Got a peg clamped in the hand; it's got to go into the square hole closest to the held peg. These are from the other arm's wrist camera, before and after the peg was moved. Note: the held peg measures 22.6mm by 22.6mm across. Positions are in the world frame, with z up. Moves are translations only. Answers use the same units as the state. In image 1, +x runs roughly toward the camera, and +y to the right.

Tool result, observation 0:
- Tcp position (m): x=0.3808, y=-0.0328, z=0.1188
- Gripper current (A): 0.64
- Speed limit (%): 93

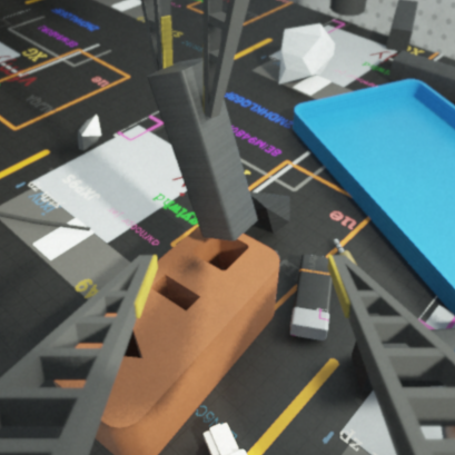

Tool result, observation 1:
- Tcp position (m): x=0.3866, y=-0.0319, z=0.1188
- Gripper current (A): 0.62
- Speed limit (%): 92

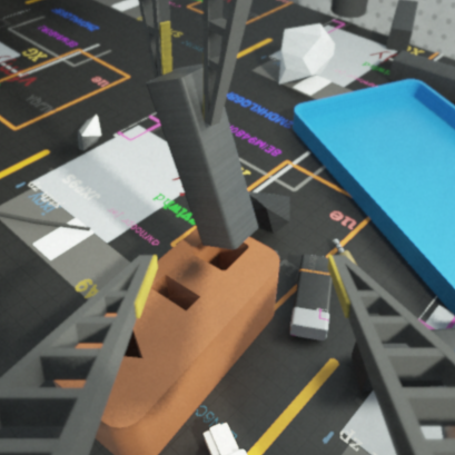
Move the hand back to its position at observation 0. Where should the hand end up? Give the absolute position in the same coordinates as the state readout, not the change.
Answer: x=0.3808, y=-0.0328, z=0.1188

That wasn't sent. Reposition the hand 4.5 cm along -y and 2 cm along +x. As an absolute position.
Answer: x=0.4066, y=-0.0769, z=0.1188
